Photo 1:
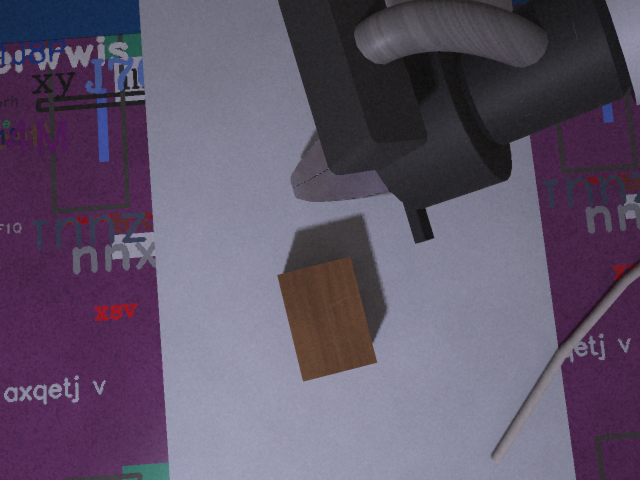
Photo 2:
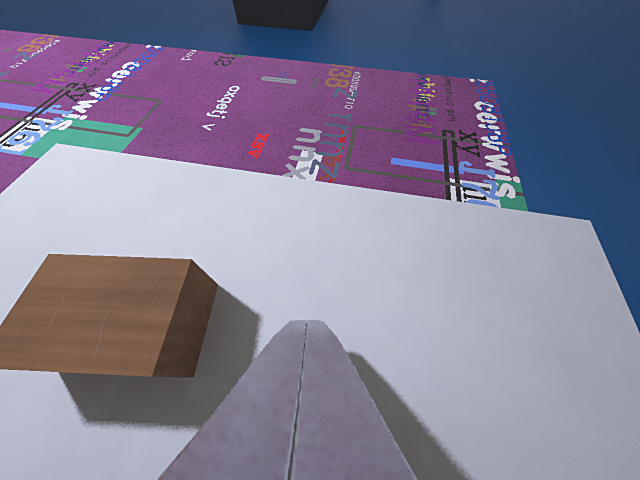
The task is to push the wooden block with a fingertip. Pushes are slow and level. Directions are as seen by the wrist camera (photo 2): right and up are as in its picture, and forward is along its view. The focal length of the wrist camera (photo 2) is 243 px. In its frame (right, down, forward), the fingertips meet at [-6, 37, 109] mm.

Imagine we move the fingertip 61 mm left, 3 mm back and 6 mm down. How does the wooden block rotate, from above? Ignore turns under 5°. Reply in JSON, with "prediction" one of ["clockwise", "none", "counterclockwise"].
{"prediction": "clockwise"}

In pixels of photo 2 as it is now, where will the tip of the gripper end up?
[165, 339]

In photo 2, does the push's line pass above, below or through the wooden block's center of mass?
Below it
